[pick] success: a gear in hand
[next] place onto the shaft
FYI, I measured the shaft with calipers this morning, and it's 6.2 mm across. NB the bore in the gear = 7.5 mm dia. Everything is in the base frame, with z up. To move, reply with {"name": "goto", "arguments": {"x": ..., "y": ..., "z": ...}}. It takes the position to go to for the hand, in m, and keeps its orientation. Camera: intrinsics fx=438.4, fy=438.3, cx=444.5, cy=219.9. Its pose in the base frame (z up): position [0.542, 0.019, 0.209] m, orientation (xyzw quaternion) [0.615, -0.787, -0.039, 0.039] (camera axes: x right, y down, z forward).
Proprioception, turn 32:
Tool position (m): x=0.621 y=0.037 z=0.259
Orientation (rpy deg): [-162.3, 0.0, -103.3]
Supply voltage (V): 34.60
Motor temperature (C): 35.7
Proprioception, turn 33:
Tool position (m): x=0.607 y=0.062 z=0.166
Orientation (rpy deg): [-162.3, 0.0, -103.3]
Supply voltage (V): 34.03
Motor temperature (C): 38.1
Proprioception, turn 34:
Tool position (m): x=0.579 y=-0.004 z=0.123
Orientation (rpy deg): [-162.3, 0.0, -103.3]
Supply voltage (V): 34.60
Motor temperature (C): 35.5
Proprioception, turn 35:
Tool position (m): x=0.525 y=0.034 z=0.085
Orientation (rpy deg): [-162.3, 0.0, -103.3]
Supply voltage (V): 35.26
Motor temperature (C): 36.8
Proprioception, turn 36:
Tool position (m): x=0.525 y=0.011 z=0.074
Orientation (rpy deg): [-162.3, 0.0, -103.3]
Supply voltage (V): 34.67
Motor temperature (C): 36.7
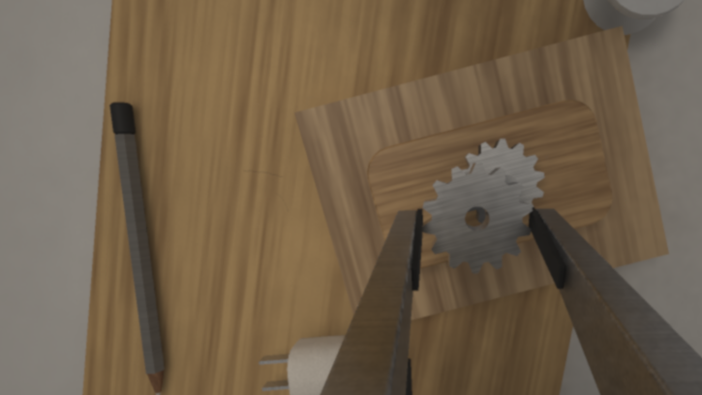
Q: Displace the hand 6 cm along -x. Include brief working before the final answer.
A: Now at x=0.525 y=0.011 z=0.074
Move by x=-0.060 y=0.000 z=0.000
x: 0.525 - 0.060 = 0.465
y: 0.011 + 0.000 = 0.011
z: 0.074 + 0.000 = 0.074
Final answer: {"name": "goto", "arguments": {"x": 0.465, "y": 0.011, "z": 0.074}}
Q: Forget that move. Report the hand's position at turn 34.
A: x=0.579 y=-0.004 z=0.123
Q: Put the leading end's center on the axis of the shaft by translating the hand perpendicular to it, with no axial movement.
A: {"name": "goto", "arguments": {"x": 0.531, "y": -0.003, "z": 0.074}}
